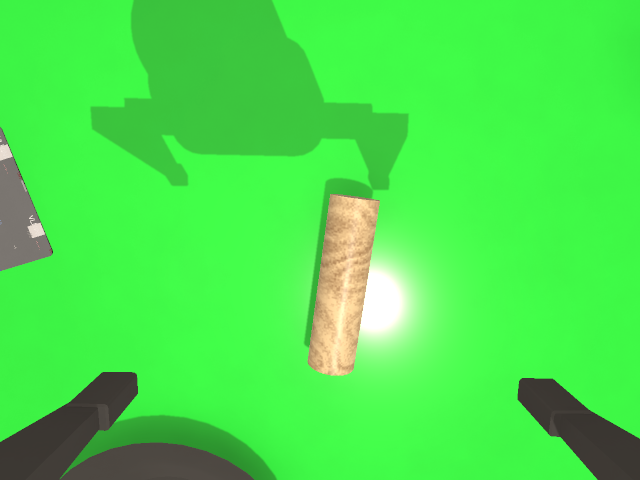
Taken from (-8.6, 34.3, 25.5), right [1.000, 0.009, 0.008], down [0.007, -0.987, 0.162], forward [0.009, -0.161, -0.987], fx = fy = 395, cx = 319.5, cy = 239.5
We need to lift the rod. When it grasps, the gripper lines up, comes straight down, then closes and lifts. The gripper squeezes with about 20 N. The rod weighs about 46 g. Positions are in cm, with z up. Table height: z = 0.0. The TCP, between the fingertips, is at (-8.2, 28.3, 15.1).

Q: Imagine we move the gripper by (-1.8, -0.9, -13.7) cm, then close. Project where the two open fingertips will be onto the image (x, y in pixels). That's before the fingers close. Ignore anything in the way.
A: (207, 283) and (379, 286)

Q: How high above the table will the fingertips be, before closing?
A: 1.4 cm

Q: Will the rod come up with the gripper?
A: Yes.

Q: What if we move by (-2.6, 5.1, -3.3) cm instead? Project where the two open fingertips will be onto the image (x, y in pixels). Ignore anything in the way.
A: (94, 195) and (407, 201)

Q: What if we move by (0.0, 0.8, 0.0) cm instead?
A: (136, 355) and (520, 361)

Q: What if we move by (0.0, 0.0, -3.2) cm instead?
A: (177, 337) and (473, 342)

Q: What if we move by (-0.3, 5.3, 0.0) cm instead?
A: (113, 194) and (524, 202)
